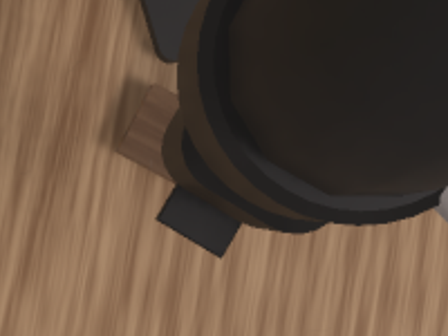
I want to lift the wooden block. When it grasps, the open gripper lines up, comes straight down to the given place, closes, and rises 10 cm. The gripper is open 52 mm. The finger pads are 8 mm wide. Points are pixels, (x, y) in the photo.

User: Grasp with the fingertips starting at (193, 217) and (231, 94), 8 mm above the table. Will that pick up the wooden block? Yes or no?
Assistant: No
